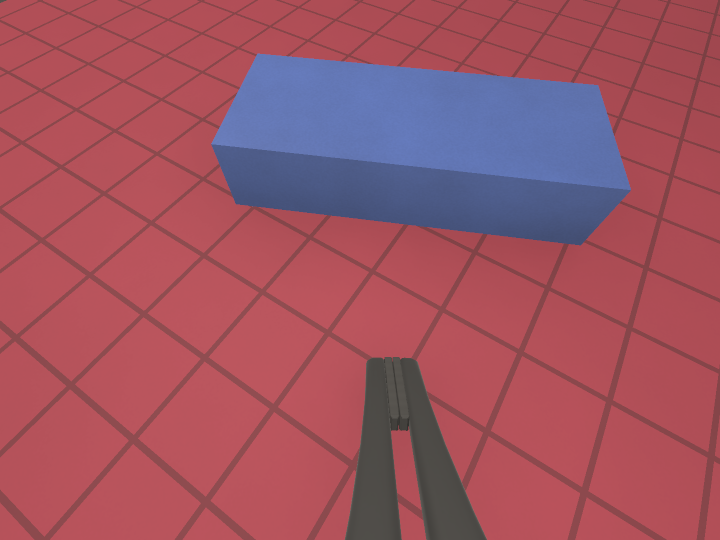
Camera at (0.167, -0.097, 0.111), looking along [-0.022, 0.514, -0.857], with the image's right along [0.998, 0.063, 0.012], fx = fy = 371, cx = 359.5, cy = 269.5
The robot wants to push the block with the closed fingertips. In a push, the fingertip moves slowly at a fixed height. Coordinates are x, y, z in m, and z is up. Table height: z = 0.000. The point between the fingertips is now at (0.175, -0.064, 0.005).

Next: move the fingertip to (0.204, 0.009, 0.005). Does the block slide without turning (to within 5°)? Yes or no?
No
